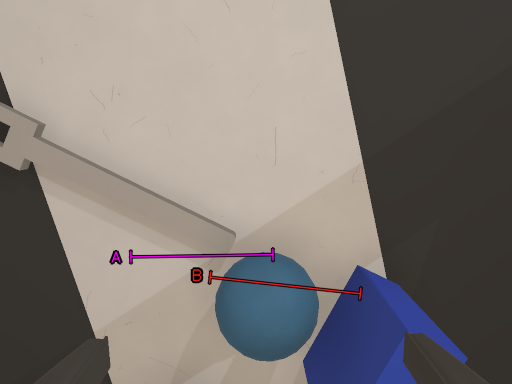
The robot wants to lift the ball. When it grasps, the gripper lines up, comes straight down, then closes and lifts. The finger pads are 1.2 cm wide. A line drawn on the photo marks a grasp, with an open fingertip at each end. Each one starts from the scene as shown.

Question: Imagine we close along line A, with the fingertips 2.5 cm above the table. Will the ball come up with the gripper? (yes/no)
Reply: no

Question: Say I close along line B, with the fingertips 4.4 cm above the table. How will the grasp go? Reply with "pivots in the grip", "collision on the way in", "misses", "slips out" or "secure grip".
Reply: collision on the way in
